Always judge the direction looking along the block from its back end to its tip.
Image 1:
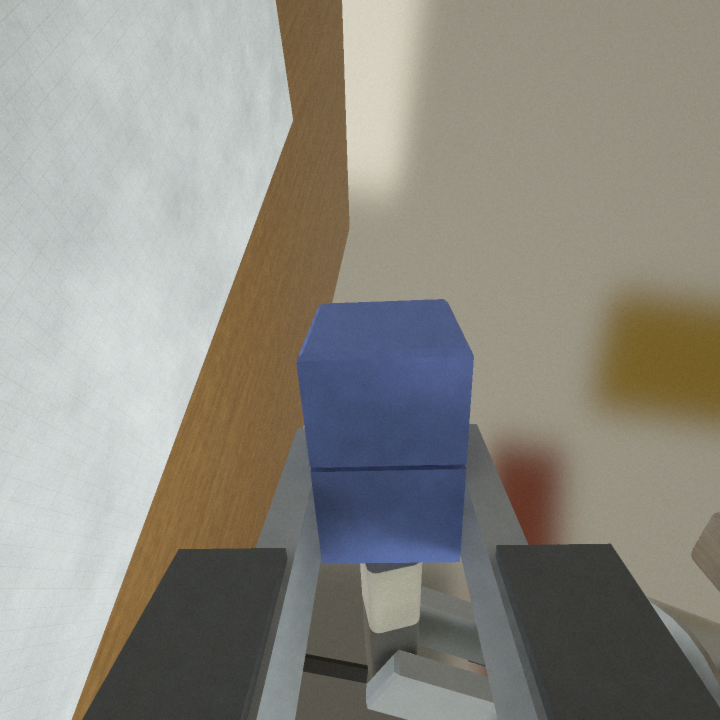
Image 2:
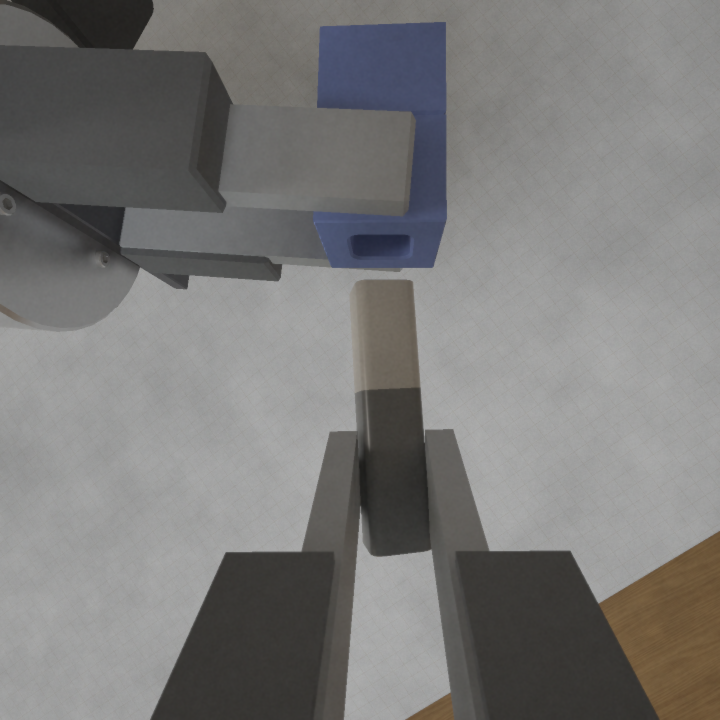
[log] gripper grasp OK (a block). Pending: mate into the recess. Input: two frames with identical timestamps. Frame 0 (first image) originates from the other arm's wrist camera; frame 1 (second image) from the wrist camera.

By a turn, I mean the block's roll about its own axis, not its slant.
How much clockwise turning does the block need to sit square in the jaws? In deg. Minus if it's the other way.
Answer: -14
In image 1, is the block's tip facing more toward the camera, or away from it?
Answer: toward
